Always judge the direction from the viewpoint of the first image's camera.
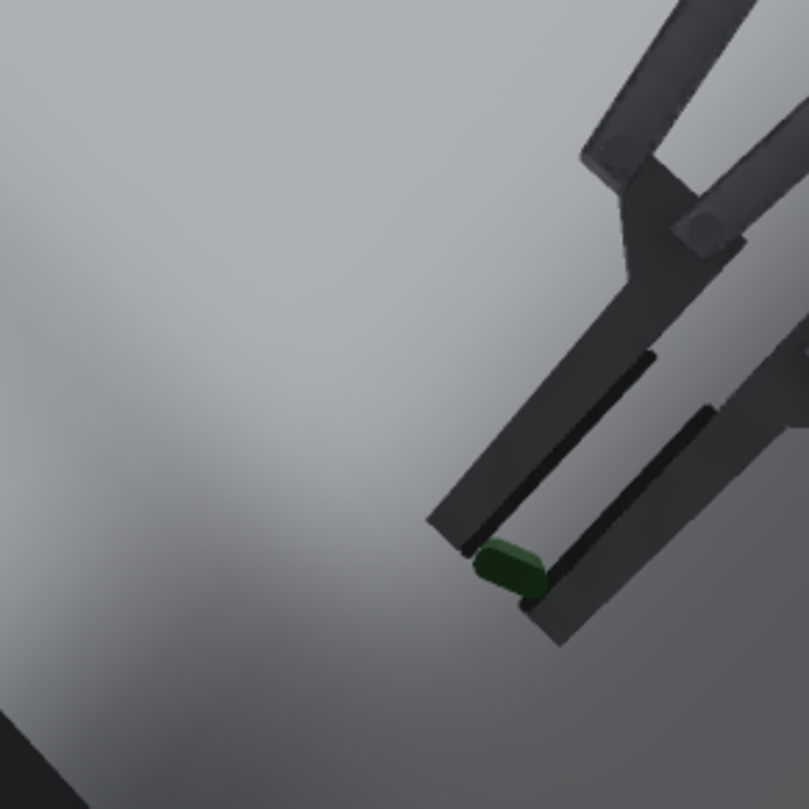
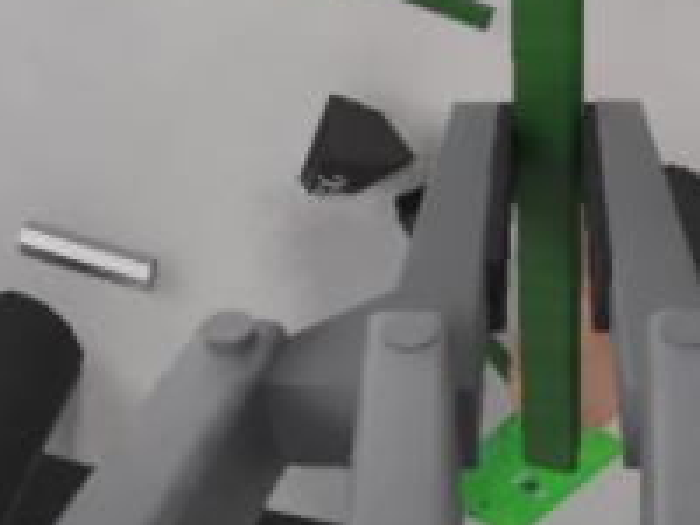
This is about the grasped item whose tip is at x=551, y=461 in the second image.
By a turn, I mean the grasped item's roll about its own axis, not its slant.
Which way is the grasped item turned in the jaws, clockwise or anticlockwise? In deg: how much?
20 degrees anticlockwise
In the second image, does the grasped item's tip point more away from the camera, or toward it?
Away
